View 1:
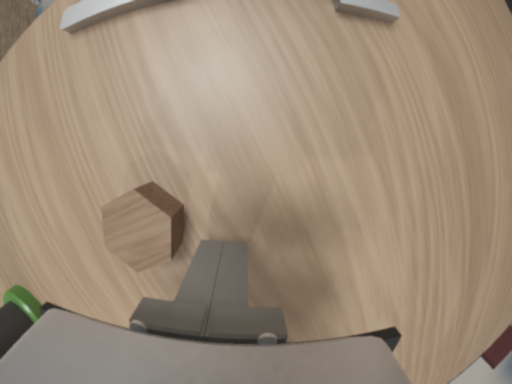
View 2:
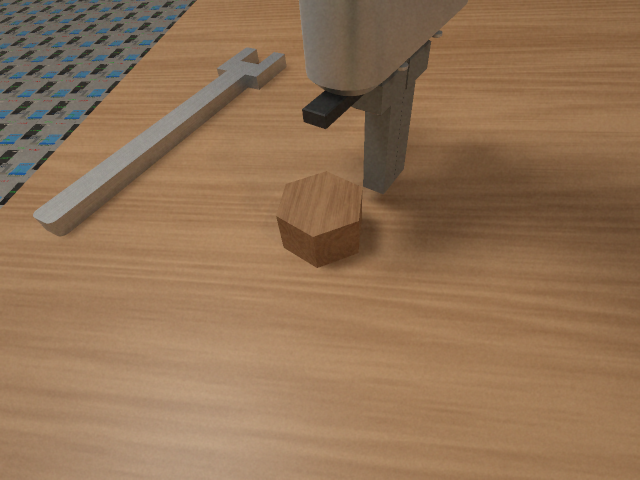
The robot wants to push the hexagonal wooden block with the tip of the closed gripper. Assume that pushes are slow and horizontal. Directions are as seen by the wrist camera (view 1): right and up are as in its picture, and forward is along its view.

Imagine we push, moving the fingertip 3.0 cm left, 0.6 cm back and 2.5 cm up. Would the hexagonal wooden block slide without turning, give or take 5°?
No.

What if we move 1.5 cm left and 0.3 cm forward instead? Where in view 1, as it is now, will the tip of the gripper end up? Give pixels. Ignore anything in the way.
[198, 249]

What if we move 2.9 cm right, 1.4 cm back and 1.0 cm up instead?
[277, 240]
